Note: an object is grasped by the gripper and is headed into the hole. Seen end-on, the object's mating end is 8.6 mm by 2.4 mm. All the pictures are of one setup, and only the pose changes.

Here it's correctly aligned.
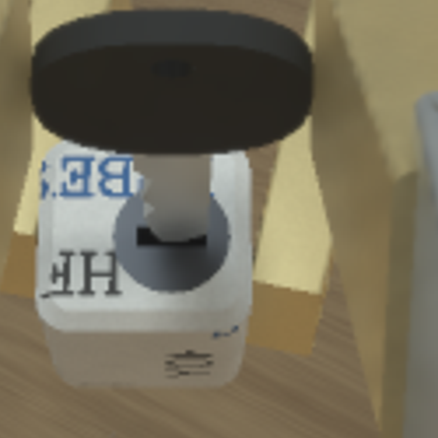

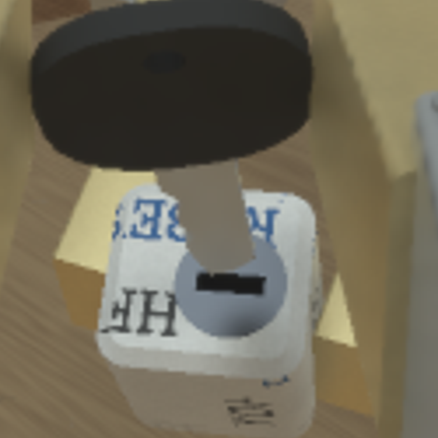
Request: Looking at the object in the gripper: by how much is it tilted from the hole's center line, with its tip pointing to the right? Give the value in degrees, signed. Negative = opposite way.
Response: 0
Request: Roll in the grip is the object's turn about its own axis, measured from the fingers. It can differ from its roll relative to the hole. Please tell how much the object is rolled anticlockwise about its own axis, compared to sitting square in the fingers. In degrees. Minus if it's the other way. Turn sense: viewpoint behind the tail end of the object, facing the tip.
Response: 5
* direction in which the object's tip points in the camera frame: [0.13, 0.50, 0.86]
